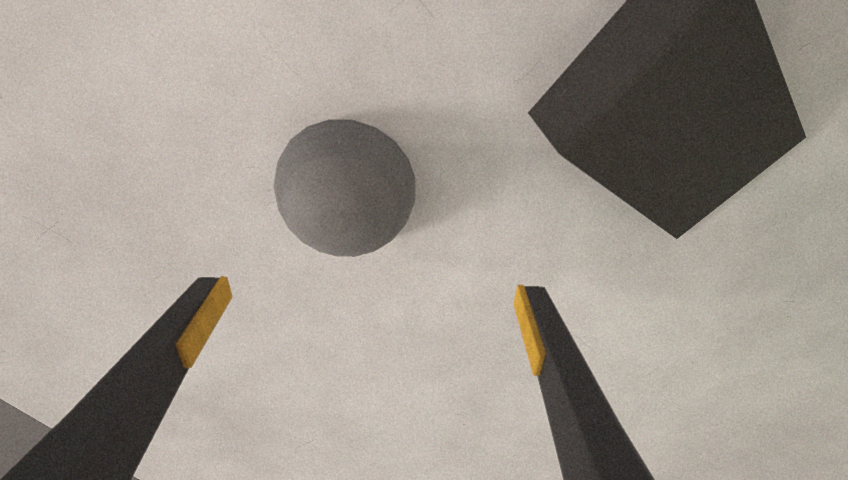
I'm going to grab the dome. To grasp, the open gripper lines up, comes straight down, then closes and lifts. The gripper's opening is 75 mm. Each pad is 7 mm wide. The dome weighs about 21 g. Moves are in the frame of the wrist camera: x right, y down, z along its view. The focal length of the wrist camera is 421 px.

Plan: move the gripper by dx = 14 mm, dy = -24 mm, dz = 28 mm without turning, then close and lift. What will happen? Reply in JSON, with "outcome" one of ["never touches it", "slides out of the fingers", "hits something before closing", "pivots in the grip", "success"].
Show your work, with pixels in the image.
Open fingertips: (312, 202) and (539, 209)
Their height above the table: 20 mm
Way in: a finger hits the dome at (309, 216).
Answer: {"outcome": "hits something before closing"}

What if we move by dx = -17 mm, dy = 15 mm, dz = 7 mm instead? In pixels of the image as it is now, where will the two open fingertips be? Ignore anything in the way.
(183, 338) and (450, 345)

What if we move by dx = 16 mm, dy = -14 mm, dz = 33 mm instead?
(320, 234) and (539, 240)

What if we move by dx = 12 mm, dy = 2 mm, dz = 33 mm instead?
(310, 281) and (529, 287)

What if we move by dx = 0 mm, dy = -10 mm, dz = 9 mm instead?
(245, 246) and (508, 254)

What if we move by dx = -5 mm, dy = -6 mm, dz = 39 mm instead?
(267, 256) and (478, 262)
